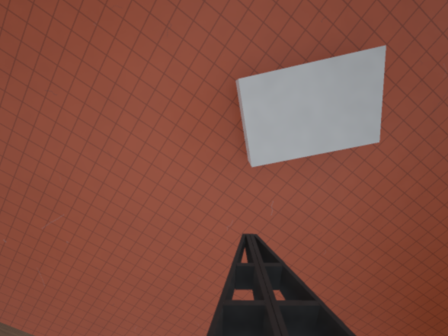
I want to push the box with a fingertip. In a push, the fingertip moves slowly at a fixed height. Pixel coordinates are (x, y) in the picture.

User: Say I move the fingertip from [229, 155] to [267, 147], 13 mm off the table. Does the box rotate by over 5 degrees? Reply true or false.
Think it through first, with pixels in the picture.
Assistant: In the picture, it goes mostly right.
The center of mass is at [307, 111].
The push's line passes below the center of mass.
Pushing right, below the center of mass, turns it counterclockwise.
Answer: true
